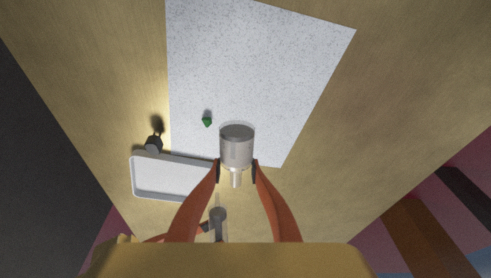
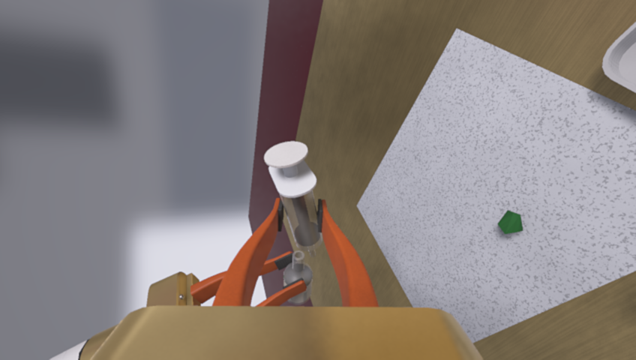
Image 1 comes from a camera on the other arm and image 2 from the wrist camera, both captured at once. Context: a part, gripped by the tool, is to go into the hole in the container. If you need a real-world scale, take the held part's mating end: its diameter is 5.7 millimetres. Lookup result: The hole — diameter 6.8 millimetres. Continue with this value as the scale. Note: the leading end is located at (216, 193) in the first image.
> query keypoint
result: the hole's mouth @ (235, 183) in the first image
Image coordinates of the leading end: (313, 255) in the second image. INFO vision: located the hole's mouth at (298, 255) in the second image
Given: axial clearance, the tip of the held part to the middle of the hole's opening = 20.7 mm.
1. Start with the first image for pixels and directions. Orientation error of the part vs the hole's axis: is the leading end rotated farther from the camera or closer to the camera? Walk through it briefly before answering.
Leading end at (216, 193)
50 mm back along its center line: (218, 229)
If it were straight, that would be at (218, 222)
The difference has a component of 8.1 px closer to the camera
At about 0.77 px/mm, that's 8.1 / 0.77 = 10.5 mm
Its tail end leans asin(10.5 / 50) = 12° that way, so its leading end points farther from the camera
=> farther

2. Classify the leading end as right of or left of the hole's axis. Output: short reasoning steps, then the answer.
Leading end at (216, 193), hole at (235, 183)
Gap along the axis ≈ 20.7 mm
Pushed straight in, it lands at (216, 179)
Its miss has a component of 19.4 px left
Scale that way ≈ 1.02 px/mm
Offset = 19.4 / 1.02 = 19.0 mm
=> left

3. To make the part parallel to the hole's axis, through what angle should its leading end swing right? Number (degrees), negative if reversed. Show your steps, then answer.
Leading end at (216, 193)
50 mm back along its center line: (218, 229)
If it were straight, that would be at (218, 222)
The difference has a component of 0.4 px right
At about 0.86 px/mm, that's 0.4 / 0.86 = 0.5 mm
Its tail end leans asin(0.5 / 50) = 1° that way, so its leading end points left
=> +1

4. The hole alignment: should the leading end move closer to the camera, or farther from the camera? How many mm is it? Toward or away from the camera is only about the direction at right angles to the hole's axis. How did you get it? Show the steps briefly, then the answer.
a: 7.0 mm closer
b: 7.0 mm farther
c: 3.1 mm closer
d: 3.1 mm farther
The first image: leading end at (216, 193), hole at (235, 183)
The second image: leading end at (313, 255), hole at (298, 255)
Let g be the gap along the axis, d the offset away from the first image's camera, and s the offset to the right in the first image
s ≈ -19.1 mm
In the first image it looks 10.3 mm out along the axis: 0.7 g - 0.71 d - 0.05 s = 10.3
In the second image it looks 12.1 mm across the axis (right is positive): 0.96 d - 0.28 s = 12.1
Solving: g = 20.5 mm, d = 7.0 mm
=> a
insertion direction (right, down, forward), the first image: [0.04, -0.83, -0.56]
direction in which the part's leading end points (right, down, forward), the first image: [0.02, -0.93, -0.37]
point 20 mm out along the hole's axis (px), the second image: (298, 240)
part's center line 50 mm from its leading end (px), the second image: (302, 213)
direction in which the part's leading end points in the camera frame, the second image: [0.15, 0.76, 0.63]
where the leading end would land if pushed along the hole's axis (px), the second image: (312, 270)

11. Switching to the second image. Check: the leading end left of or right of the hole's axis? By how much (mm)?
right, 12.8 mm

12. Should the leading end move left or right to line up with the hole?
left

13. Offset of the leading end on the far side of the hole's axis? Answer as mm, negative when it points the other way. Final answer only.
-15.8

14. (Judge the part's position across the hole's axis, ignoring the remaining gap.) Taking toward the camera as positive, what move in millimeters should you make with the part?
-15.8 mm
